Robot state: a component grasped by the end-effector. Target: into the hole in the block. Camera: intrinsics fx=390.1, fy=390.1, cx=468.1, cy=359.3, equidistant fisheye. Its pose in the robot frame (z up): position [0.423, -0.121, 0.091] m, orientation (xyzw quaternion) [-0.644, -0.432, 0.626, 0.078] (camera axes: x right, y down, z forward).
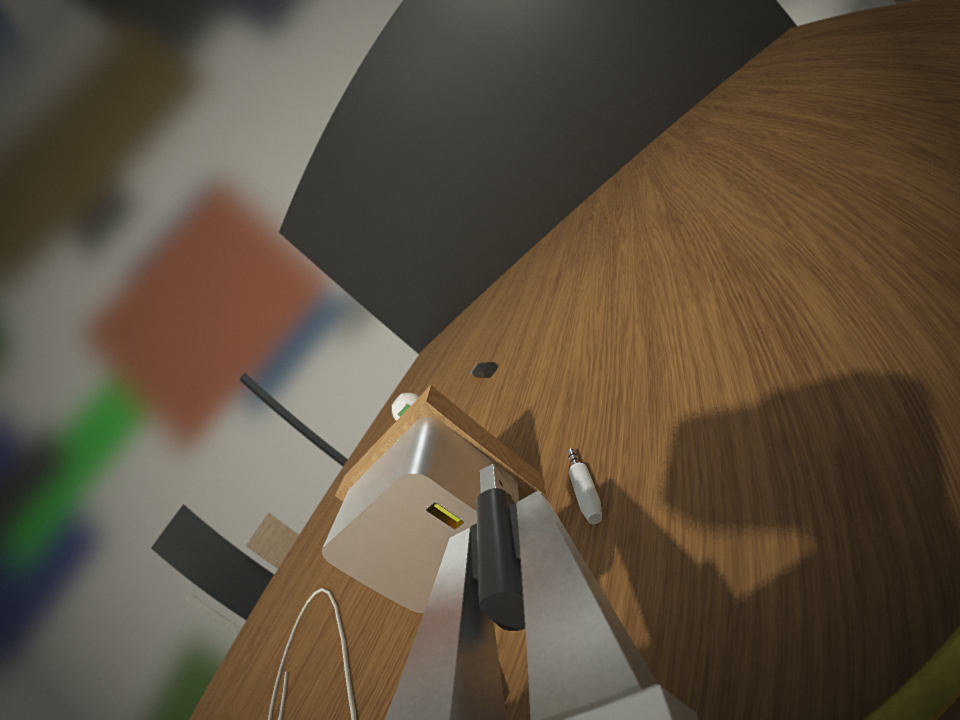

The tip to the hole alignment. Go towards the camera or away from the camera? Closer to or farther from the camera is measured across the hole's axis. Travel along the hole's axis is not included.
away
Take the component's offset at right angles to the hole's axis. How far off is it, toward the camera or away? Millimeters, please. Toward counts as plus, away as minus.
+16.7 mm
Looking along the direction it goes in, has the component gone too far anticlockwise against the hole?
No
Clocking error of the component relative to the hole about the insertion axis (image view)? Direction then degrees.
CW 17 deg
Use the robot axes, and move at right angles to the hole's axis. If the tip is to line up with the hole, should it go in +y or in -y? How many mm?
-y, 21.9 mm
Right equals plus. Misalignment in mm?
14.8 mm
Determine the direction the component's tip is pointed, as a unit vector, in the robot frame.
[-0.97, -0.23, 0.01]
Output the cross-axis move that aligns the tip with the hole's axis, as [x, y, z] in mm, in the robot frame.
[4.4, -21.9, 0.2]
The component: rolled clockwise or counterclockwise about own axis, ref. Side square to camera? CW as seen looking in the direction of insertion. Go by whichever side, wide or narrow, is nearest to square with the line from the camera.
counterclockwise
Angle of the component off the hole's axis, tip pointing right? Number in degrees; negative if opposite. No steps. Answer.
-1
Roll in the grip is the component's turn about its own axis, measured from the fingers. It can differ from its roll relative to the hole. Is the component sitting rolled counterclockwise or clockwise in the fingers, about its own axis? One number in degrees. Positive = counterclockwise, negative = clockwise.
-5
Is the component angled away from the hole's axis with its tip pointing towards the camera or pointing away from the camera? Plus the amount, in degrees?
away, 1 deg
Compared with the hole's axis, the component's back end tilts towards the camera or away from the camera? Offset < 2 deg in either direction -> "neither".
neither
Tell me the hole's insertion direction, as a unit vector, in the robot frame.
[-0.98, -0.20, 0.00]
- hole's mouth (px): (445, 516)
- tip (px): (496, 481)
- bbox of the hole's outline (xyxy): [425, 501, 465, 529]
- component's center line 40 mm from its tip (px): (508, 594)
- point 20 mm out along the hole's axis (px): (440, 564)
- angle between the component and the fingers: 0 deg
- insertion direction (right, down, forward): [0.03, -0.33, 0.94]
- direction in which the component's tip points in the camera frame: [0.00, -0.31, 0.95]
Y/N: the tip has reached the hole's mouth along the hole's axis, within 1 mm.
no
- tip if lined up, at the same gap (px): (444, 522)
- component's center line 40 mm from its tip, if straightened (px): (503, 596)
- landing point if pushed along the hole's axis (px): (496, 475)
